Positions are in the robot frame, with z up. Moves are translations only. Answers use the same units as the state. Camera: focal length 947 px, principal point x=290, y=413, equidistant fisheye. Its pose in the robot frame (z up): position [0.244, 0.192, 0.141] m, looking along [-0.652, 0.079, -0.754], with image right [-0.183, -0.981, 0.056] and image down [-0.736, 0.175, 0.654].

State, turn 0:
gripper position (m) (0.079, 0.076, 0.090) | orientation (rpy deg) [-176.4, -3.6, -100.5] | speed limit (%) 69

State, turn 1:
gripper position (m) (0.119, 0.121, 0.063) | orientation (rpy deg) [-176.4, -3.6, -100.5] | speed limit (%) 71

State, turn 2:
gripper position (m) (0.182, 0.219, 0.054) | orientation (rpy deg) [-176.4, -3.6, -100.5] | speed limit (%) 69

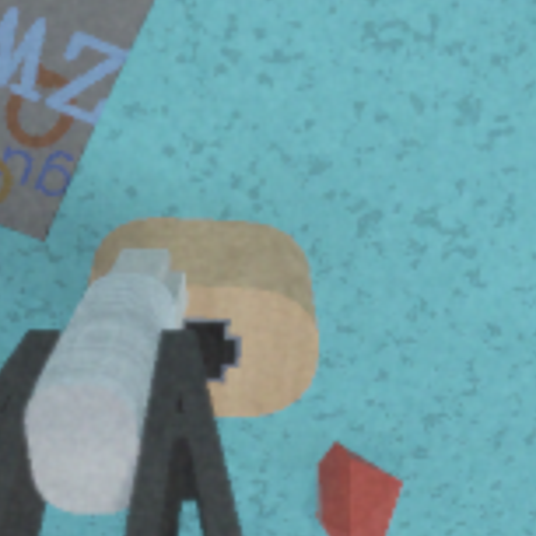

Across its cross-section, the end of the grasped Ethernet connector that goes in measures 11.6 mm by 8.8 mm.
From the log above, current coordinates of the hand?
(0.182, 0.219, 0.054)

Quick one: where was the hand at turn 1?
(0.119, 0.121, 0.063)

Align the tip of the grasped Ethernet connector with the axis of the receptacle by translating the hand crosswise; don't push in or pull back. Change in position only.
(-0.024, -0.002, 0.000)
